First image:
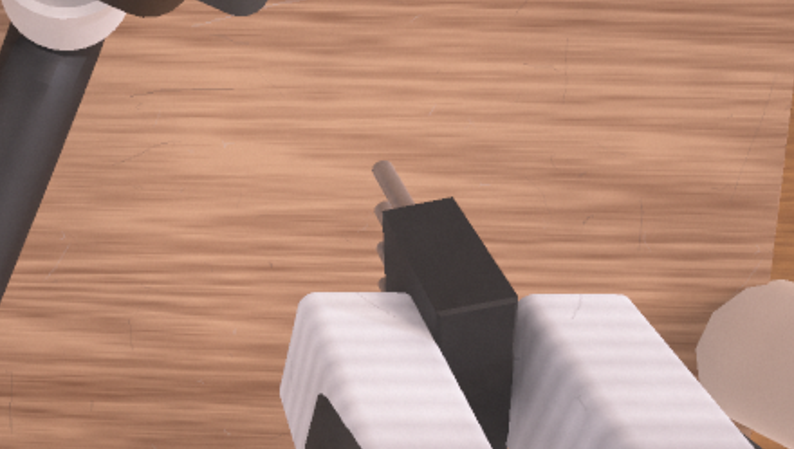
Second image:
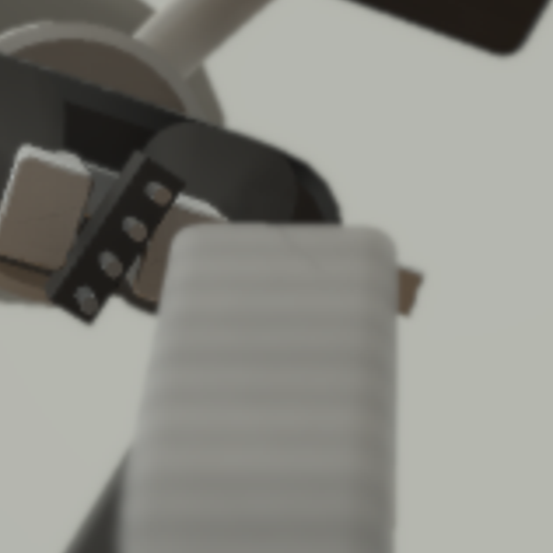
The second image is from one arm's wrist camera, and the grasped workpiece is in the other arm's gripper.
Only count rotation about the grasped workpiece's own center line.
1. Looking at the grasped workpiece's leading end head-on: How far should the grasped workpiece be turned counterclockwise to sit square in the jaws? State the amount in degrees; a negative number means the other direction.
15.1
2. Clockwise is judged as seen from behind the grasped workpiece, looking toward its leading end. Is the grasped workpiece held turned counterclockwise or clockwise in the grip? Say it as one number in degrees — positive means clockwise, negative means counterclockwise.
-15.1
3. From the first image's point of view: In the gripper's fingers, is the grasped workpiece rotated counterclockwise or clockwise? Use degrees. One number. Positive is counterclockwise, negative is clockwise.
15.1
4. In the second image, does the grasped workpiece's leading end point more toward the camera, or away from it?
Toward
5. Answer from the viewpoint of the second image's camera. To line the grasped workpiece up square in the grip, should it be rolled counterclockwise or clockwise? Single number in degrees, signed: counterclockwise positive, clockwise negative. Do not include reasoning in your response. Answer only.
15.1
